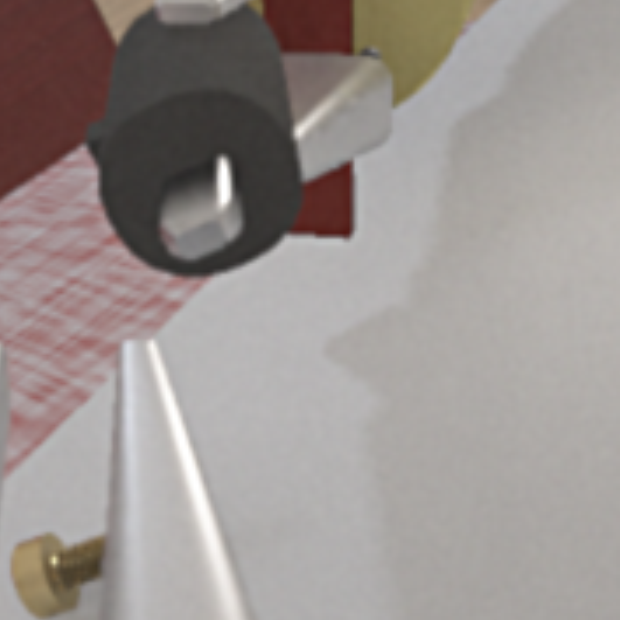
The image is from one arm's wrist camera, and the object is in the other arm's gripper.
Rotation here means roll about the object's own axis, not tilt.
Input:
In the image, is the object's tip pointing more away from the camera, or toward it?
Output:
Toward

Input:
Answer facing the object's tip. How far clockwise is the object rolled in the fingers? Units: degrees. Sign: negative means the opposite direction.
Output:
-22

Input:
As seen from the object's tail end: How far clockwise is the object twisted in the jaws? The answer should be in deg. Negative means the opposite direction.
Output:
+22
